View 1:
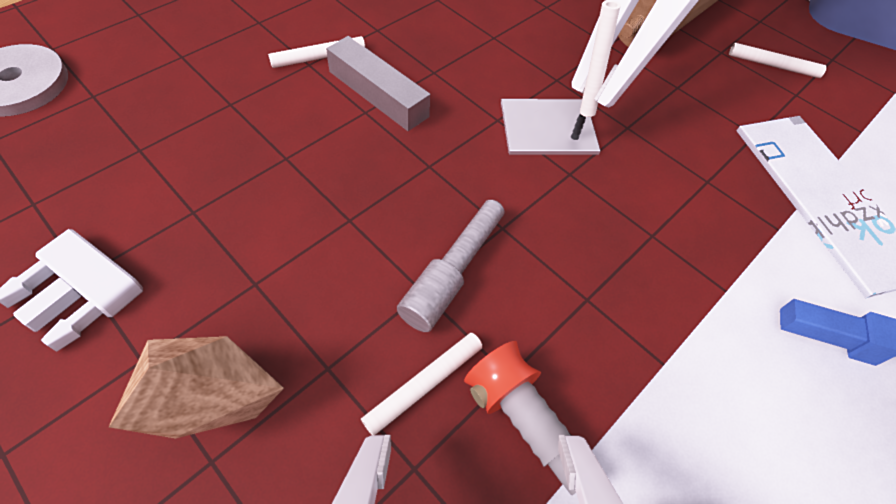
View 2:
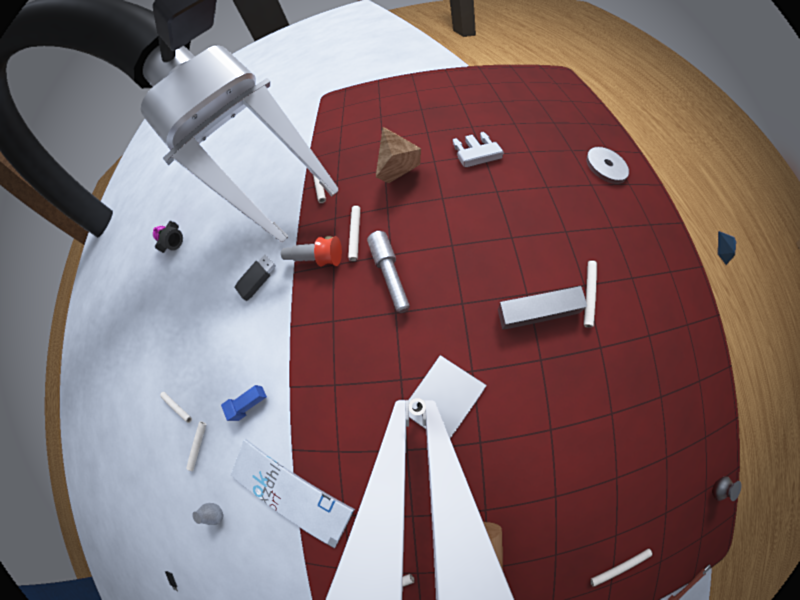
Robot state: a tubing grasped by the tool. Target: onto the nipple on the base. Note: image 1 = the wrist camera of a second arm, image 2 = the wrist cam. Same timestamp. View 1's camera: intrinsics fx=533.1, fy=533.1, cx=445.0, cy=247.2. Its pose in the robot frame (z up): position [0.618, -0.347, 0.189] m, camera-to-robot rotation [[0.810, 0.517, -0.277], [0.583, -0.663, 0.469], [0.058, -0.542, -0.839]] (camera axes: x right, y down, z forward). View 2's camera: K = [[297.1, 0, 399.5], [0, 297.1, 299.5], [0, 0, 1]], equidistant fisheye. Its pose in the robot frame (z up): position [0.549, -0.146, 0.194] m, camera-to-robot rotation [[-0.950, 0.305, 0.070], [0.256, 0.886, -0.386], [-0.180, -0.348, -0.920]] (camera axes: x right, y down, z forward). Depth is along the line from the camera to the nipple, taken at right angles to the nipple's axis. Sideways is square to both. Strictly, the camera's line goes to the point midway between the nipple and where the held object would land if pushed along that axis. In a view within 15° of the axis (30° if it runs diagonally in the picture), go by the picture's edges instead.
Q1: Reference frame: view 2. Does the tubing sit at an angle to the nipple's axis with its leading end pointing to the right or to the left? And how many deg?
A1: left, 9 degrees

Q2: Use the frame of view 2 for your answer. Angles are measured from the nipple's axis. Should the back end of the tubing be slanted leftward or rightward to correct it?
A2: It should be slanted leftward.

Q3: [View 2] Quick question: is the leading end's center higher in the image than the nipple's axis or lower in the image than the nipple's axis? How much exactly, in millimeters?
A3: higher, 0.1 mm
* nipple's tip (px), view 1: (582, 115)
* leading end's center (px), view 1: (587, 112)
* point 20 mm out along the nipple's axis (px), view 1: (595, 81)
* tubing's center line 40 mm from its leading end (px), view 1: (606, 29)
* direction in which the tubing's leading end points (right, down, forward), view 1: [0.02, 0.65, 0.76]
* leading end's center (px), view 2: (415, 404)
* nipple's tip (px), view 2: (419, 405)
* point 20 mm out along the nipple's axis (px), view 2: (414, 404)
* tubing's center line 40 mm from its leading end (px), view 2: (416, 406)
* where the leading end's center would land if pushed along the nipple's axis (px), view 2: (415, 404)
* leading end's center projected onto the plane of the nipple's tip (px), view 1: (585, 118)
